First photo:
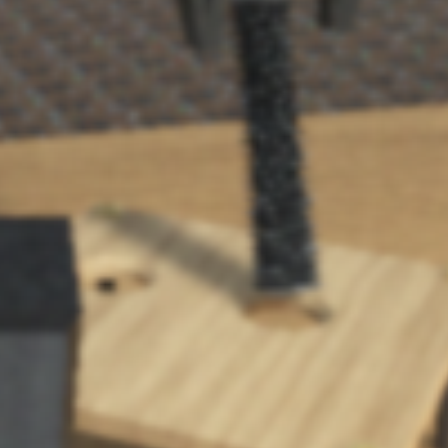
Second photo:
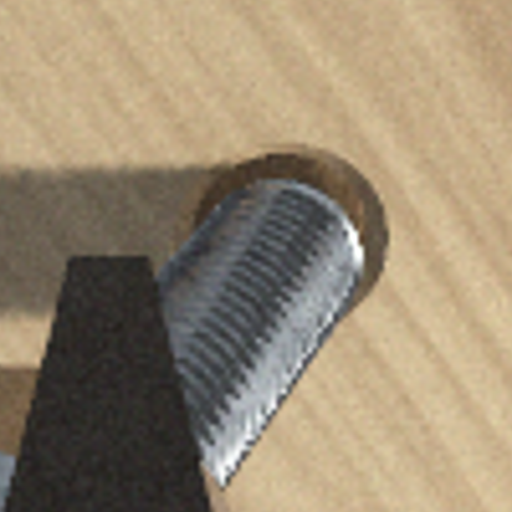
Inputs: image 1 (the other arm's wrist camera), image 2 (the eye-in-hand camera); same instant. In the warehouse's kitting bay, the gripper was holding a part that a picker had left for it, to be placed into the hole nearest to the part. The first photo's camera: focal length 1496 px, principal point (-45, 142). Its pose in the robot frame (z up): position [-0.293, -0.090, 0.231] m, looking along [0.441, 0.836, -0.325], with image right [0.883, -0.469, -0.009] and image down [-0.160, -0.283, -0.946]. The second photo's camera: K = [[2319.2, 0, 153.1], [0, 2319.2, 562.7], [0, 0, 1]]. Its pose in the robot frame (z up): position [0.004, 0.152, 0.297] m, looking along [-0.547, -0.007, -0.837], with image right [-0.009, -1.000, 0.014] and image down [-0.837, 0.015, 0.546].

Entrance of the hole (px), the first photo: (283, 308)
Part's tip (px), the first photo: (288, 290)
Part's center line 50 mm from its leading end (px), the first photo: (264, 59)
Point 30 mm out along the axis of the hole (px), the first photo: (292, 178)
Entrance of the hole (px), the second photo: (280, 243)
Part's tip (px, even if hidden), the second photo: (285, 254)
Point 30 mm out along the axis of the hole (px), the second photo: (300, 392)
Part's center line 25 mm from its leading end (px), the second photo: (207, 354)
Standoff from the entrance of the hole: 4.3 mm
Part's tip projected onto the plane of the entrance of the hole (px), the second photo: (282, 235)
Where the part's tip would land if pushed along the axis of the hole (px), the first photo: (287, 308)

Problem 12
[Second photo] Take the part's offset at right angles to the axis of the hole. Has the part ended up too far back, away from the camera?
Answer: No

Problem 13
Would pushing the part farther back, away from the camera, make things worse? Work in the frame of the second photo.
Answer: No

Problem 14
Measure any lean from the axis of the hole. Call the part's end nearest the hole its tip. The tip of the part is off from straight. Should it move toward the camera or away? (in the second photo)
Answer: toward

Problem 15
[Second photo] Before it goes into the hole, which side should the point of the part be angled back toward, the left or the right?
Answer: It should be angled back toward the left.

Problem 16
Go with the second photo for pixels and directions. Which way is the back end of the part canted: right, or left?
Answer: It's canted left.
